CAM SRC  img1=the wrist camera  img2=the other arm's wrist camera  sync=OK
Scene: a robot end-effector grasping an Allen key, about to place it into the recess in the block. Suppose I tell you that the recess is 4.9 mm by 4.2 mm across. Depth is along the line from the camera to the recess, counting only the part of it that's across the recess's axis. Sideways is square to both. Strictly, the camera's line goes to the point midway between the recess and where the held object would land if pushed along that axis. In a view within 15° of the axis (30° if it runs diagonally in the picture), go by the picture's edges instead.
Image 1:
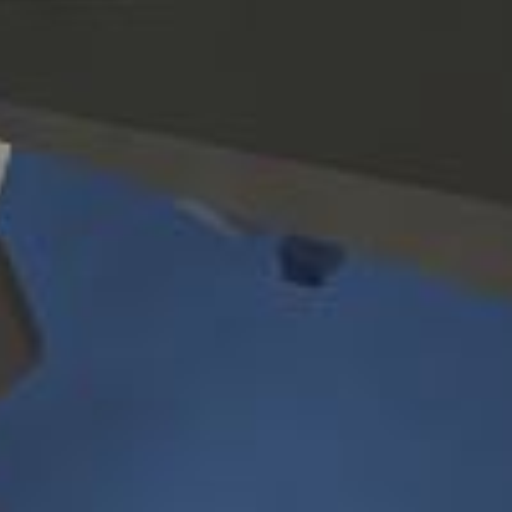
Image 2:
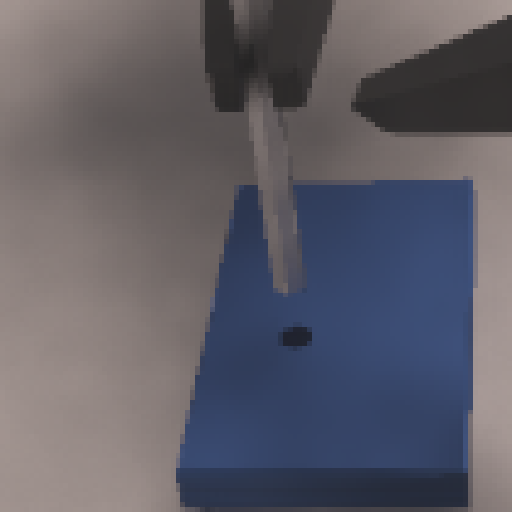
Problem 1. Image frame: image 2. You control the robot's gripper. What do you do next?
It's lined up and straight, so guide it straight in.
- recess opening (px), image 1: (311, 251)
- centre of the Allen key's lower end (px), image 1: (250, 209)
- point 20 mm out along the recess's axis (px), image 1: (154, 141)
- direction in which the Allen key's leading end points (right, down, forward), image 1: [0.51, 0.43, 0.75]
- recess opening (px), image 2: (296, 336)
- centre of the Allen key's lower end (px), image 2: (290, 285)
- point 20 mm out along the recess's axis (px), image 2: (278, 212)
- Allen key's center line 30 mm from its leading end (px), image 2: (261, 82)
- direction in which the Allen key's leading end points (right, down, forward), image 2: [0.10, 0.81, 0.58]
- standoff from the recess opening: 8 mm
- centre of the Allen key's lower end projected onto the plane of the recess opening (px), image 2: (297, 335)
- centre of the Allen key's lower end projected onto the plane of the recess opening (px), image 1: (313, 254)
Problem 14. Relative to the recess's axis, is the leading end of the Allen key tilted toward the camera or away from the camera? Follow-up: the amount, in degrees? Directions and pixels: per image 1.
Can't tell exactly from this view: probably between 9.0 degrees toward and 23.0 degrees away. I'd look again from closer, or from another side.
